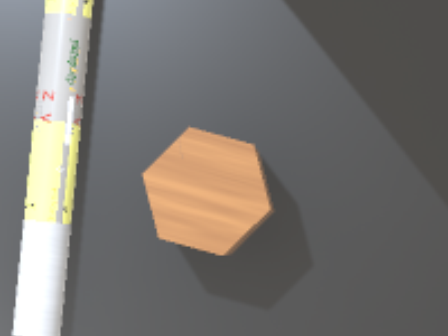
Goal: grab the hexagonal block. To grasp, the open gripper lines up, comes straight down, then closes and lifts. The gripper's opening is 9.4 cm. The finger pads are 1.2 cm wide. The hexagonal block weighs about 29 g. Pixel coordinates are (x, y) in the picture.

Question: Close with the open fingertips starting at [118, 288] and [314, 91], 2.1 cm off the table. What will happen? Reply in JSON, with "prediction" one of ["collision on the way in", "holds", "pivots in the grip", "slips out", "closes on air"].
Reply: {"prediction": "holds"}
